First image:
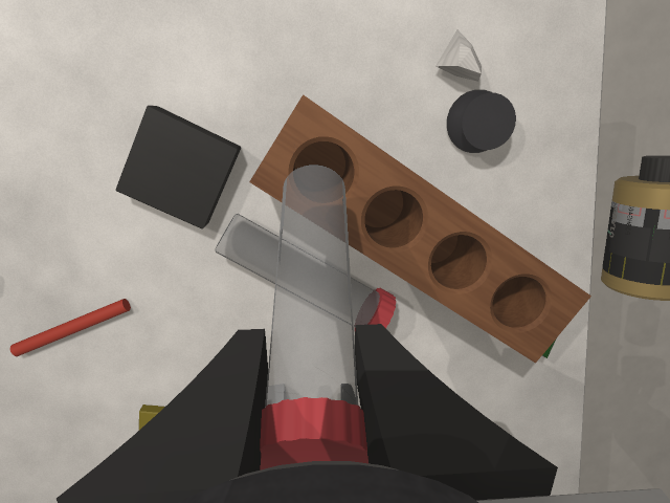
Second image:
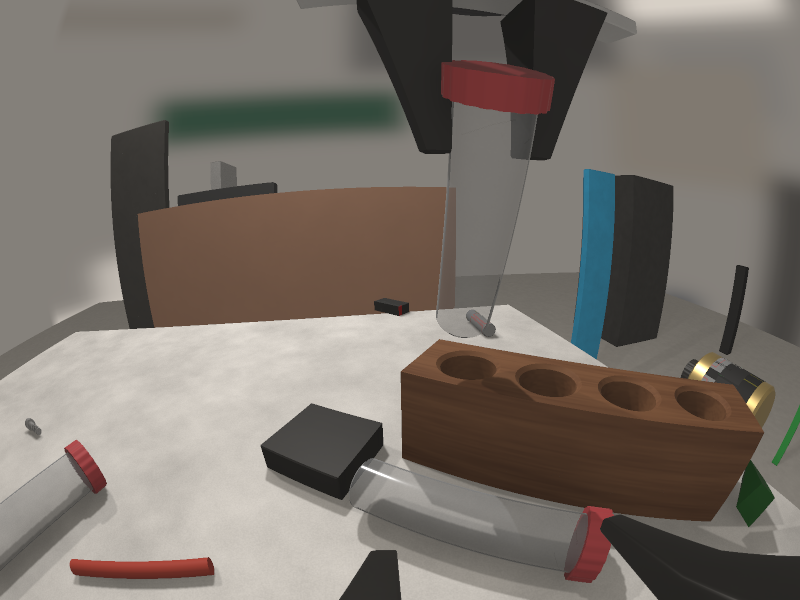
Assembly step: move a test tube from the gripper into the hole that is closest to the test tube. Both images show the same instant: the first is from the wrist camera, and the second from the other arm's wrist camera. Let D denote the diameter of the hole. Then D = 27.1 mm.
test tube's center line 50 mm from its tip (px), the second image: [480, 220]
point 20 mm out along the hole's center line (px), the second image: [471, 324]
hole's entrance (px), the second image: [468, 363]
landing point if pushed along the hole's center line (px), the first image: [312, 180]
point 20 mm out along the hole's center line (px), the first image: [326, 178]
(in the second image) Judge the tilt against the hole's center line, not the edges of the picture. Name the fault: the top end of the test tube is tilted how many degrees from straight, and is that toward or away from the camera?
31 degrees toward the camera
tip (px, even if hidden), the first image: [314, 188]
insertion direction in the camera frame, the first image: [-0.07, -0.27, 0.96]
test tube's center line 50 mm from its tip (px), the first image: [313, 292]
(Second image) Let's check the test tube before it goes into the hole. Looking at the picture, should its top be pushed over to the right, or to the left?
Left
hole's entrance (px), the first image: [324, 173]
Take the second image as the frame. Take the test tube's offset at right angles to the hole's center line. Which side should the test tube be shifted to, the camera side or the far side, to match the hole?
The far side, 4 mm.
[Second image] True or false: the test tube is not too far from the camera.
True
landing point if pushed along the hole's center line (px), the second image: [460, 367]
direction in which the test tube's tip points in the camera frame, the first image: [-0.02, -0.74, 0.67]
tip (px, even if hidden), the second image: [462, 317]
